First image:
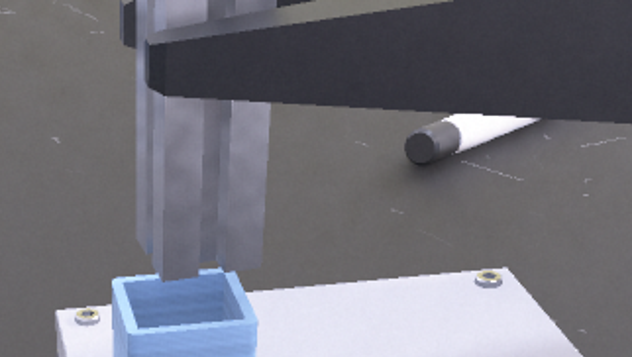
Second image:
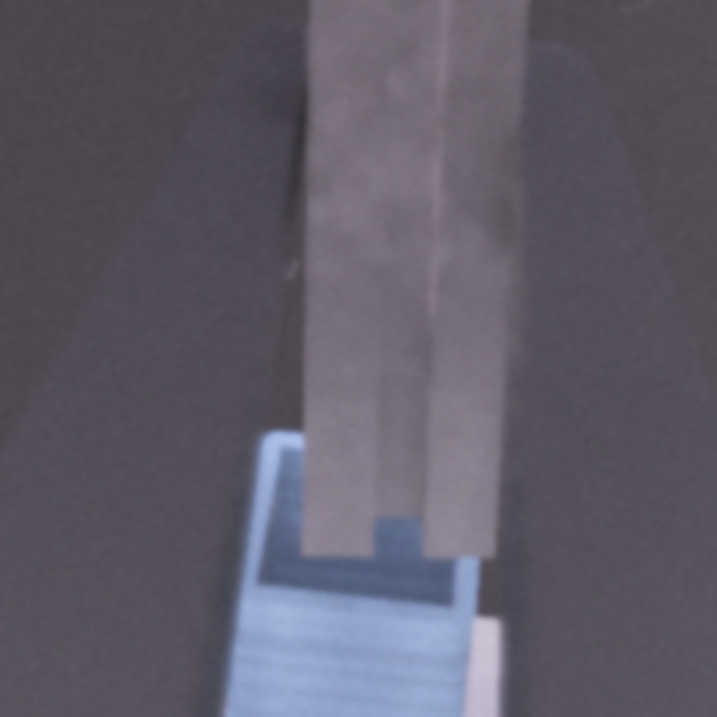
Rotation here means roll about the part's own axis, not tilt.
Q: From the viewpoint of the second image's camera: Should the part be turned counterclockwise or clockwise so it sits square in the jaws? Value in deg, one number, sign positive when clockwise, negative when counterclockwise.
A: 4
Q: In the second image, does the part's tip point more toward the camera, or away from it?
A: away
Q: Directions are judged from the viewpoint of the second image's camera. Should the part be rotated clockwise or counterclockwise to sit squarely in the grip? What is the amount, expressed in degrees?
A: clockwise, 4°
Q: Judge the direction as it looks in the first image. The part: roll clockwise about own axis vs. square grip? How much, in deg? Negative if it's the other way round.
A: -4
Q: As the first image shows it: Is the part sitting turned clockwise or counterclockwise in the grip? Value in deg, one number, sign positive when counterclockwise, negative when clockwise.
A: 4
